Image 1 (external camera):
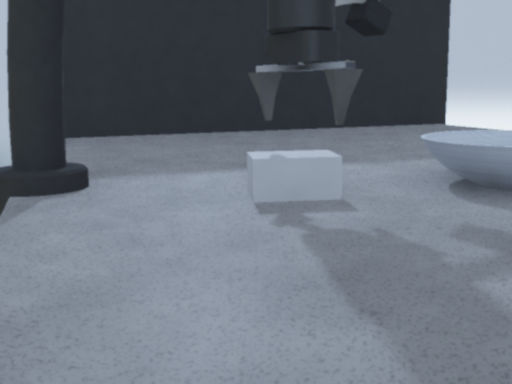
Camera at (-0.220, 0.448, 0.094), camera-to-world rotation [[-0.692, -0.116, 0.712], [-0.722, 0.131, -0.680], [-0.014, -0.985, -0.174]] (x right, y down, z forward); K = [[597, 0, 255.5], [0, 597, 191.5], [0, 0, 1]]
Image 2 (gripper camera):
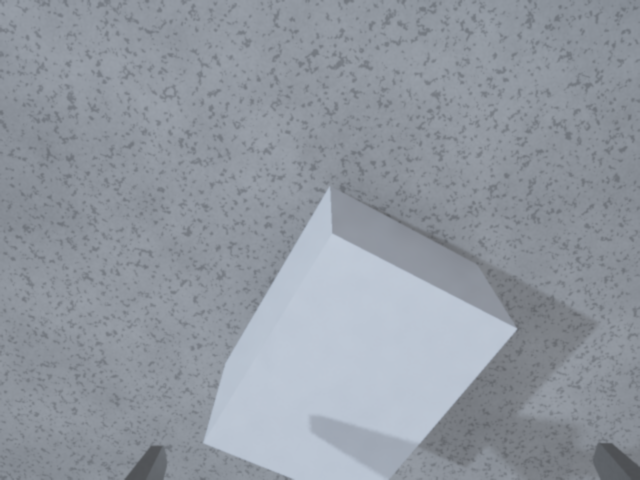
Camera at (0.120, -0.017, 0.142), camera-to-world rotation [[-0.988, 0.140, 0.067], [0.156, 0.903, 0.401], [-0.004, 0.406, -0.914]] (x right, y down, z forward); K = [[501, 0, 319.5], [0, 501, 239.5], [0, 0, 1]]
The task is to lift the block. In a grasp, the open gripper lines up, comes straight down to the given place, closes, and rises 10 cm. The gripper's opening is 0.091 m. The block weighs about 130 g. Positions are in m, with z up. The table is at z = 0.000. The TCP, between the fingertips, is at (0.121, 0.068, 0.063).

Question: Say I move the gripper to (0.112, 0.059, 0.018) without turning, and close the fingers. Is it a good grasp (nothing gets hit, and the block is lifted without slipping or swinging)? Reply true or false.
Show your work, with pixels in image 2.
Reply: Open fingertips: (232, 302) and (550, 299)
Their height above the table: 0.018 m
Way in: clear.
The fingers overlap it by 0.018 m from their tips.
Width at the pads: 0.065 m
Once gripped, the pads press on it about 15° from head-on.
Weight: about 130 g
Center of mass: (347, 348), 0.019 m horizontally from the middle of where it's gripped
The pads can hold that.
Answer: true

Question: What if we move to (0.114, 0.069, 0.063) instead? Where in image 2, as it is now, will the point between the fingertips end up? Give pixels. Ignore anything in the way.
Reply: (414, 452)

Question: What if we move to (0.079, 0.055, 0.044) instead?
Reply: (547, 324)
